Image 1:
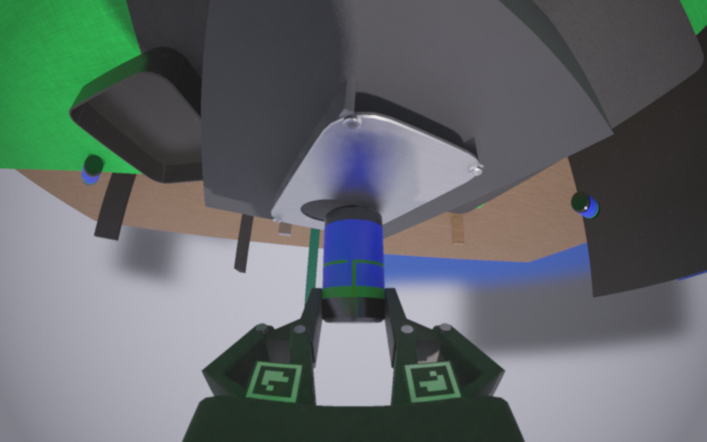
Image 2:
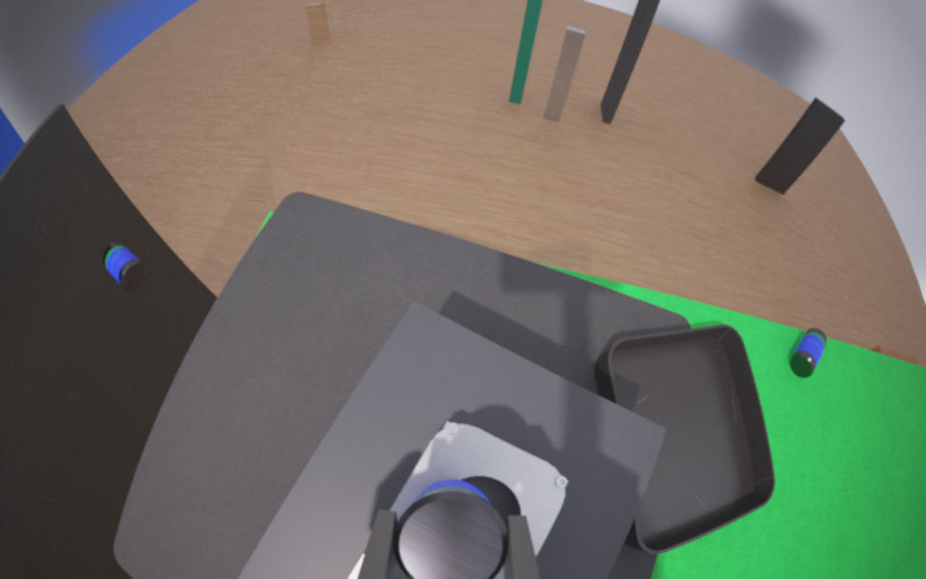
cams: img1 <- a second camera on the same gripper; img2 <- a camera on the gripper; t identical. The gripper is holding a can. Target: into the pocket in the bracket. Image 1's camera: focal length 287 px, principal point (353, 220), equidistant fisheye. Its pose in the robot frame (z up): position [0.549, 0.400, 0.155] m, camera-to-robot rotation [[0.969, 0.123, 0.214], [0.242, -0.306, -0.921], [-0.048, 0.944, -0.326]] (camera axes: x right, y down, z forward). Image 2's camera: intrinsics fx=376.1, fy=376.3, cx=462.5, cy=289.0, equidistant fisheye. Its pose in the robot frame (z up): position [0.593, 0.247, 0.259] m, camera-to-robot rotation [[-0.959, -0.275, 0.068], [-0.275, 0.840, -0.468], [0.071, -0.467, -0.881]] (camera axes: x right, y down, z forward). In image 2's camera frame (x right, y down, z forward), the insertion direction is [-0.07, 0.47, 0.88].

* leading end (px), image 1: (353, 215)
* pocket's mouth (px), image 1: (333, 212)
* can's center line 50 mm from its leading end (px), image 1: (353, 312)
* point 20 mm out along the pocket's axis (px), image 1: (330, 249)
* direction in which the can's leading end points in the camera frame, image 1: [0.00, -0.93, 0.37]
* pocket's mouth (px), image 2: (478, 516)
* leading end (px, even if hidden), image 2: (452, 514)
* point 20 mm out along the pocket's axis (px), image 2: (485, 522)
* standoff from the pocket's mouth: 0.11 cm
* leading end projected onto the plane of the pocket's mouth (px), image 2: (452, 514)
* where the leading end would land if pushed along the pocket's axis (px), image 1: (353, 213)

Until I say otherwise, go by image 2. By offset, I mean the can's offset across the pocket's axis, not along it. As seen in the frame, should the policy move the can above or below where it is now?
Below

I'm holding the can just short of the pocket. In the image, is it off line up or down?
up

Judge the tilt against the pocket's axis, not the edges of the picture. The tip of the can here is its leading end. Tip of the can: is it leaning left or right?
Right.

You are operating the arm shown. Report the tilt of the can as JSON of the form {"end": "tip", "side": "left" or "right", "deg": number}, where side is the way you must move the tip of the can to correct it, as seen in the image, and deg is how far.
{"end": "tip", "side": "left", "deg": 3}

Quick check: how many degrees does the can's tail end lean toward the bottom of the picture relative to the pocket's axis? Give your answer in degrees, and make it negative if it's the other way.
3

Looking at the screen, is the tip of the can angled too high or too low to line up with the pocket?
Too high

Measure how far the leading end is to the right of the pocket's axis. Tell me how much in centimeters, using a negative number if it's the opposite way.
-1.07

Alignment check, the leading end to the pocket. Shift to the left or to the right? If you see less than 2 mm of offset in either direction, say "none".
right

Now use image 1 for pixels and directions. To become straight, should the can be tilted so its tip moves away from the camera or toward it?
It should be tilted so its tip moves toward the camera.

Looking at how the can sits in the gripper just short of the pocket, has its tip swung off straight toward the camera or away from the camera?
Its tip has swung 3° away from the camera.
